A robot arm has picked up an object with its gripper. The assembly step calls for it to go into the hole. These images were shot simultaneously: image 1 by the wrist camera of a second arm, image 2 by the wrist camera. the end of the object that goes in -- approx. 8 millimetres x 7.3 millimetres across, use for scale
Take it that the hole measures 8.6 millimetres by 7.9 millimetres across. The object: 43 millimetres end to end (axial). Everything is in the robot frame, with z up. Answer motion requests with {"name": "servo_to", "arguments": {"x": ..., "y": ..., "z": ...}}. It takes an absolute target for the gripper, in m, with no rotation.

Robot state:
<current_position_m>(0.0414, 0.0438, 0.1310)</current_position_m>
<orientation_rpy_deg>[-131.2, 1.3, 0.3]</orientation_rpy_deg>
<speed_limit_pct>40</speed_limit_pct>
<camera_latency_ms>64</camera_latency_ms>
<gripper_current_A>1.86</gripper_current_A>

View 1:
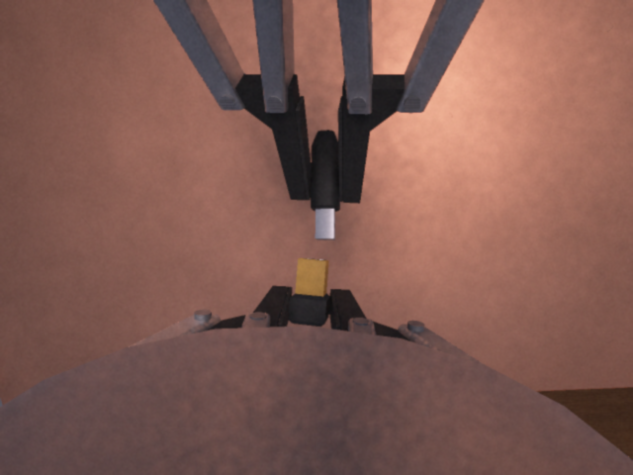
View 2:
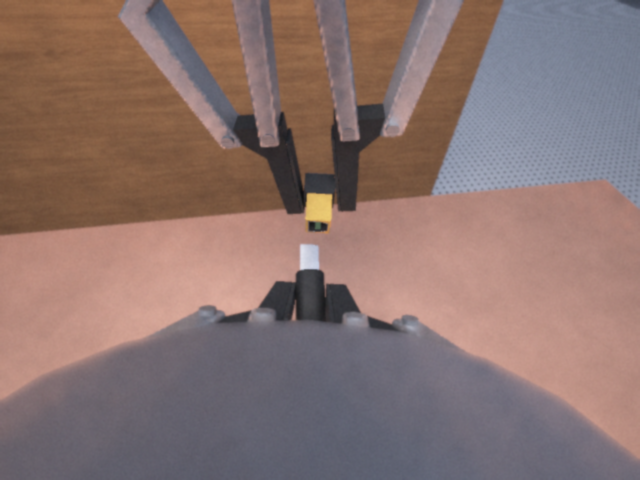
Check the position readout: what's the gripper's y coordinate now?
0.0438
